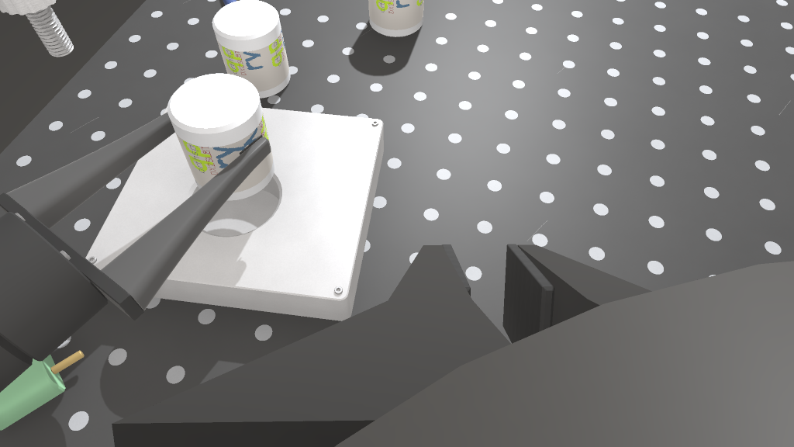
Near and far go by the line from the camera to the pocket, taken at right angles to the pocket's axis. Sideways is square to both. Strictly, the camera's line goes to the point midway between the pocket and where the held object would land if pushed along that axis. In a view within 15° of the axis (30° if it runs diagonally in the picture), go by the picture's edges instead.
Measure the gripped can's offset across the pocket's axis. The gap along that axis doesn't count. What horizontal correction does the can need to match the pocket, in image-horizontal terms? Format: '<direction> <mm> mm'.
left 6.1 mm
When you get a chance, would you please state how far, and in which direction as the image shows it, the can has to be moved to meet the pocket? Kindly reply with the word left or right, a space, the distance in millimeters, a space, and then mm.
left 6.1 mm
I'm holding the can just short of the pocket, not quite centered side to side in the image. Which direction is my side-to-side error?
Rightward.
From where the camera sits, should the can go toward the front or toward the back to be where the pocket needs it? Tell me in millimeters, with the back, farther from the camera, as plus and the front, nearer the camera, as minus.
-9.0 mm
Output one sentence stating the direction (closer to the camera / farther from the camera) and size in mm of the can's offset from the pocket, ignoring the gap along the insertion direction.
The can is 9.0 mm farther from the camera.
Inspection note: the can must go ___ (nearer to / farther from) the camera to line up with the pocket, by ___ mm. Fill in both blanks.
Nearer to, 9.0 mm
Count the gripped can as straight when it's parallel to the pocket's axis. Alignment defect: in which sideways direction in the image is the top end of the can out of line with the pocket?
Right
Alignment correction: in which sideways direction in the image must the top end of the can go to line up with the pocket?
Left
